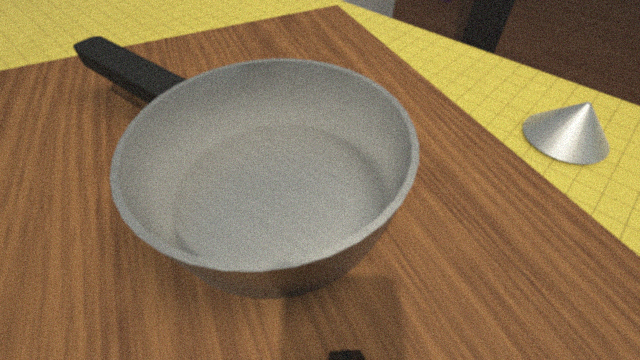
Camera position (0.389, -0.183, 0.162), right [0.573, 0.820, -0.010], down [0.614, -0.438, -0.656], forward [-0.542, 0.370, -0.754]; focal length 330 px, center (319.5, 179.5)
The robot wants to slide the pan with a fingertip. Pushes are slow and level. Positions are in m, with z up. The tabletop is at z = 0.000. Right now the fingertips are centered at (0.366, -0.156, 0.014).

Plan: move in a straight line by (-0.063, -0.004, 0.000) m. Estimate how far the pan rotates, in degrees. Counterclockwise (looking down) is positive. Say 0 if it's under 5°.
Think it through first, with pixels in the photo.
The push goes from (344, 354) to (262, 246).
In the photo, it goes mostly up.
The center of mass is at (266, 169). Projected to the push's height, it's at (267, 173).
The push's line passes left of the center of mass.
Pushing up, left of the center of mass, turns it clockwise.
Answer: -9

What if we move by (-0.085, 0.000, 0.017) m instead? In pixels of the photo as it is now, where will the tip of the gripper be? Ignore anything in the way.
(243, 194)
